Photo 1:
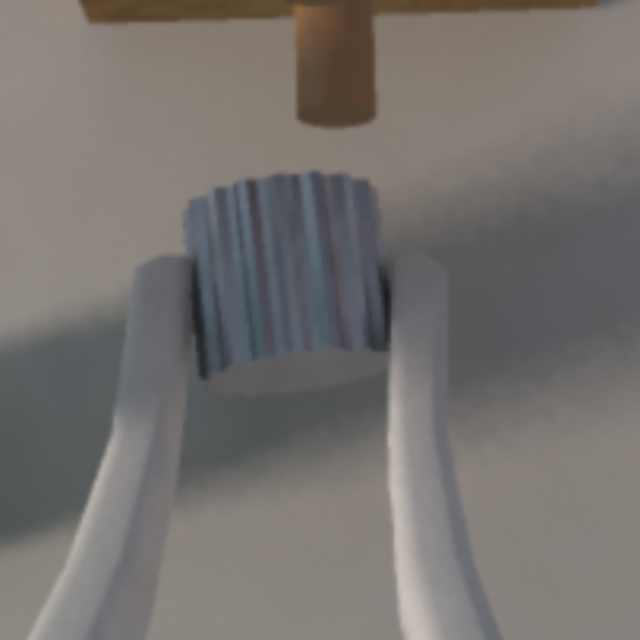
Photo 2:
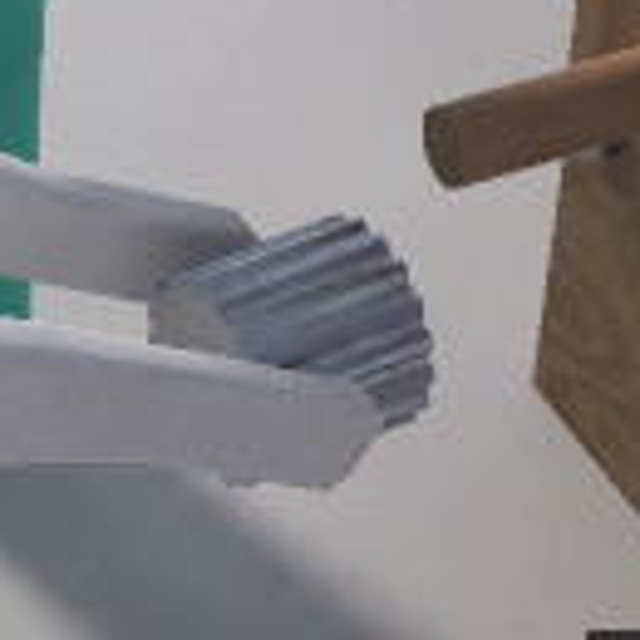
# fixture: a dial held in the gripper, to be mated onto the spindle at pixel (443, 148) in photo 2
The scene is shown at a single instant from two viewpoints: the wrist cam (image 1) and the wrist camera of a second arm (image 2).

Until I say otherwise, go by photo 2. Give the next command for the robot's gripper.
Tilt the dial's tail end 4° toward the top of the picture and 4° further from the camera, pivoting on its leading end. Shift the dial 0.0097 m toward the top of the picture and 0.0167 m nearer to the camera. Then guide it straight on.
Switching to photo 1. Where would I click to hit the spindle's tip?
(336, 115)
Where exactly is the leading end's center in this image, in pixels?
(279, 202)
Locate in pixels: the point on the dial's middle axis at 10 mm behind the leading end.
(294, 324)
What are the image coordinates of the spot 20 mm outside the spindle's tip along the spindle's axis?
(342, 393)
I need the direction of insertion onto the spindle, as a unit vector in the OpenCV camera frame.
[-0.03, -0.95, 0.31]
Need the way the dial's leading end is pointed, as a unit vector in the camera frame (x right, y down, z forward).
[-0.13, -0.94, 0.31]
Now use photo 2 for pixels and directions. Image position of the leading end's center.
(372, 318)
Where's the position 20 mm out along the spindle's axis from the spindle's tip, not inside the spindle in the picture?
(168, 227)
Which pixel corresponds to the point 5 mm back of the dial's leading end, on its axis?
(312, 341)
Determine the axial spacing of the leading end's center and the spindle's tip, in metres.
0.0009 m
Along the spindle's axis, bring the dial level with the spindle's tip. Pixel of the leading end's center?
(384, 314)
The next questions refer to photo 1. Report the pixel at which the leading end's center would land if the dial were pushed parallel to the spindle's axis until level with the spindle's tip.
(279, 190)
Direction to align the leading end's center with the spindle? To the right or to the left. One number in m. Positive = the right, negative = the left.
0.0044
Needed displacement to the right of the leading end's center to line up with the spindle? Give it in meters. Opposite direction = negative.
0.0044
